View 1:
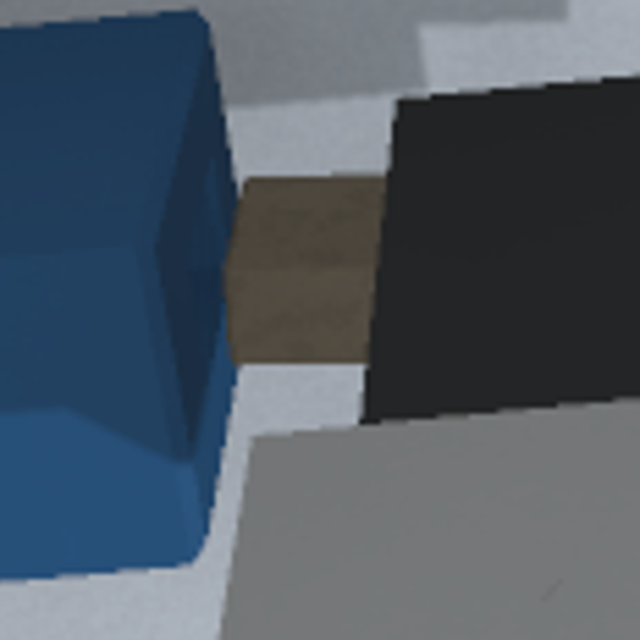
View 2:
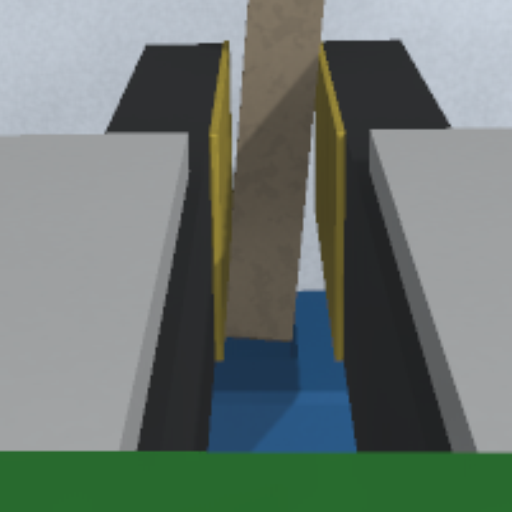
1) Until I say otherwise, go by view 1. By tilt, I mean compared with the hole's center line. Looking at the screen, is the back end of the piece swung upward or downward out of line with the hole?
downward

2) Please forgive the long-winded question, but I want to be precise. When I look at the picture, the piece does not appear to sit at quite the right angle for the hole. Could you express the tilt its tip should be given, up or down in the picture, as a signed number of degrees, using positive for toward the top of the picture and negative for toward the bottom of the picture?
-4°

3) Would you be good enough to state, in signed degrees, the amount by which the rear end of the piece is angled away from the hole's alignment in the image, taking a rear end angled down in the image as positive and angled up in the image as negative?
+4°

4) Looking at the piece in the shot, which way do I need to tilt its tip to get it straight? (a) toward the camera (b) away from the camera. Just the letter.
b
